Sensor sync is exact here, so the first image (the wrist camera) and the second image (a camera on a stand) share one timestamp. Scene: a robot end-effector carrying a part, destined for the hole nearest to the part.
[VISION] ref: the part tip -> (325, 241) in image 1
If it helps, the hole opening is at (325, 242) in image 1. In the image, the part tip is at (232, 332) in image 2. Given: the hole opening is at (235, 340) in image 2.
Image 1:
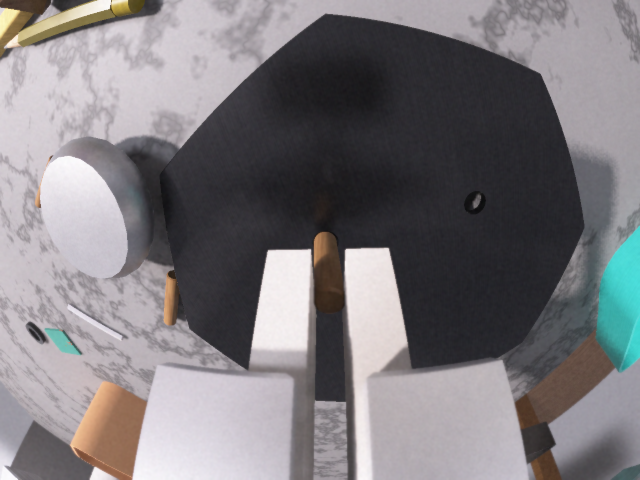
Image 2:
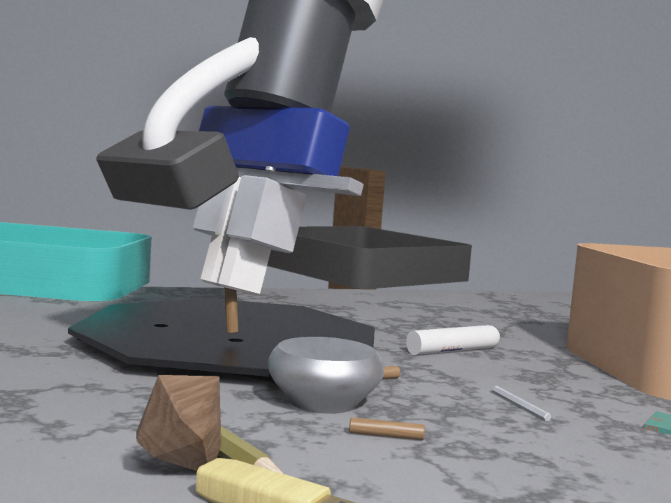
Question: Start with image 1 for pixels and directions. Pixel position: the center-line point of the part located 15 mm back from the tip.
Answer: (327, 267)

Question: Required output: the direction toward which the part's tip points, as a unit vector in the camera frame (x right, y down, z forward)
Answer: [-0.01, -0.39, 0.92]

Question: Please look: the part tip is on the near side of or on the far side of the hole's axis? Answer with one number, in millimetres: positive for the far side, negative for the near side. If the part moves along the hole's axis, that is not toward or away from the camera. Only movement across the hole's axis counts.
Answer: -2.8

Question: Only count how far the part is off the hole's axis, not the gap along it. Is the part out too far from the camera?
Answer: No

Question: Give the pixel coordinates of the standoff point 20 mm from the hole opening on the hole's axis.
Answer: (325, 284)

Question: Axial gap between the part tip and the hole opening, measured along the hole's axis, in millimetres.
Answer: 4.6 mm

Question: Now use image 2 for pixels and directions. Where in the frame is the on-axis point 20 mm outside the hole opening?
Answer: (238, 301)

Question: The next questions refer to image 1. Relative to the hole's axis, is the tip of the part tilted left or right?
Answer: left

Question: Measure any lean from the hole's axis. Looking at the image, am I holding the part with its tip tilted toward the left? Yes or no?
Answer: Yes

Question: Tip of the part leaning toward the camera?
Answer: No

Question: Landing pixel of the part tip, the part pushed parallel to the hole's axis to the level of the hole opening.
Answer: (325, 233)

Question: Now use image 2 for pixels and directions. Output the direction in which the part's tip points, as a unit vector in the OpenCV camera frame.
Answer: [0.02, 0.98, 0.17]

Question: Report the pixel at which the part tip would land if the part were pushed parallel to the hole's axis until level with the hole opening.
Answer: (231, 340)

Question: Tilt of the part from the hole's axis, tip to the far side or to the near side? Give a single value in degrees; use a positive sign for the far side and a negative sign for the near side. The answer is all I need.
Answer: 2

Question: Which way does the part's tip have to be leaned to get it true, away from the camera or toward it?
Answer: Toward

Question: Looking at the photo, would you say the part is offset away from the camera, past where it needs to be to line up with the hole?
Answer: No

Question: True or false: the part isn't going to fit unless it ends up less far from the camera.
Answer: False
